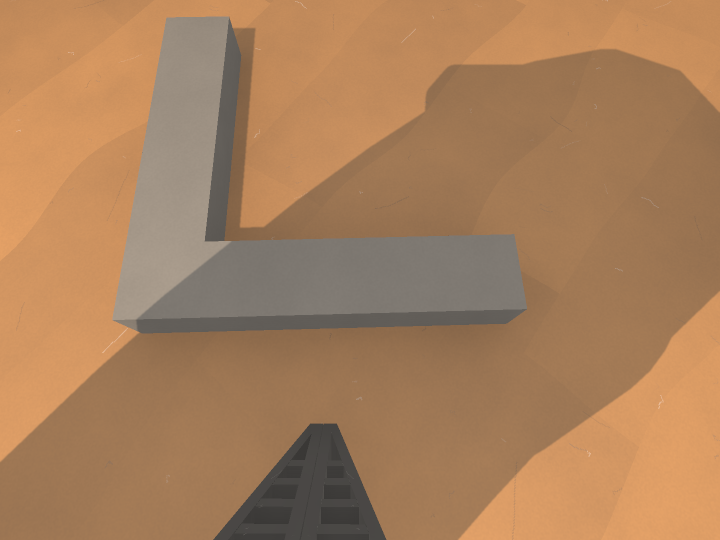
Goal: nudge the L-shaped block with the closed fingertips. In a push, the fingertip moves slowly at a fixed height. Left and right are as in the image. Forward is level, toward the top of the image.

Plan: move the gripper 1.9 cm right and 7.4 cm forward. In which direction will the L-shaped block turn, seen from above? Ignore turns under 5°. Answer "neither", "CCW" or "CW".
CCW

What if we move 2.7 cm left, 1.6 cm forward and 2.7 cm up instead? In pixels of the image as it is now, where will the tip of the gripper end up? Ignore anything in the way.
[205, 377]
